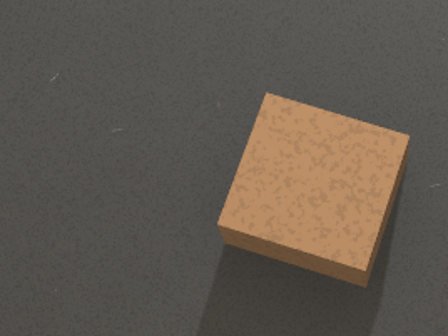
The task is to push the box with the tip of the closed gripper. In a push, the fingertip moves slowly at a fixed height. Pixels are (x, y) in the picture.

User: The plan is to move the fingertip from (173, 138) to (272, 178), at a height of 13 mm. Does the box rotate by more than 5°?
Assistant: No.
